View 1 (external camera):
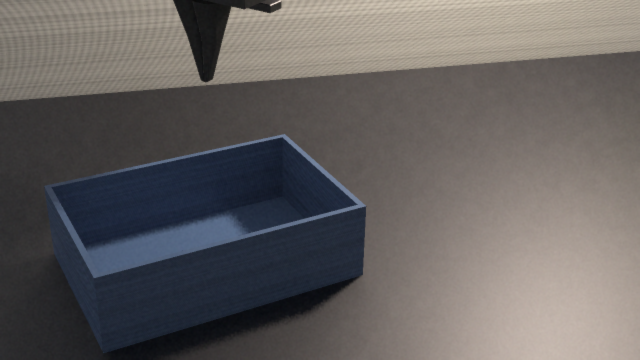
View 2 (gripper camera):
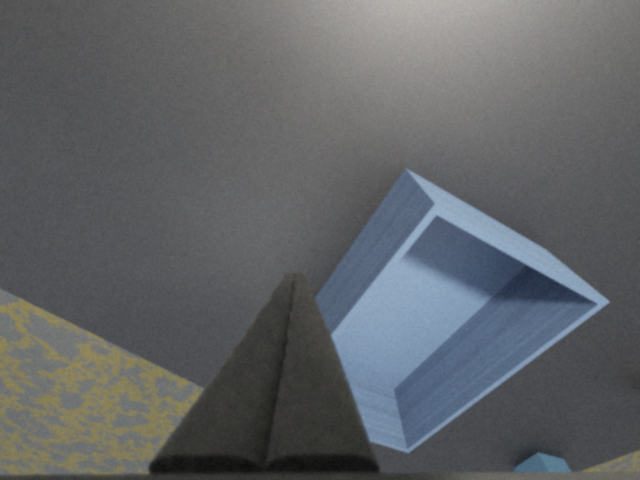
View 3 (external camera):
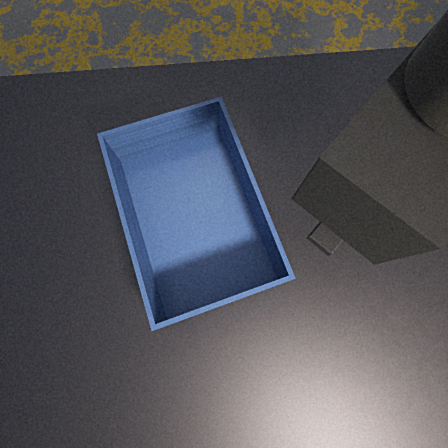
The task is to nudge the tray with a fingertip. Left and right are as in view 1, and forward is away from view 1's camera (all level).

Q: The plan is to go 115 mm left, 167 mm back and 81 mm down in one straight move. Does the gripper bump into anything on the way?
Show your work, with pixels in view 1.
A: Path of the gripper's tip: (206, 80) to (0, 297)
Height above the table: 88 mm to 8 mm
After 97 mm, a finger hits the tray at (123, 168).
Answer: Yes
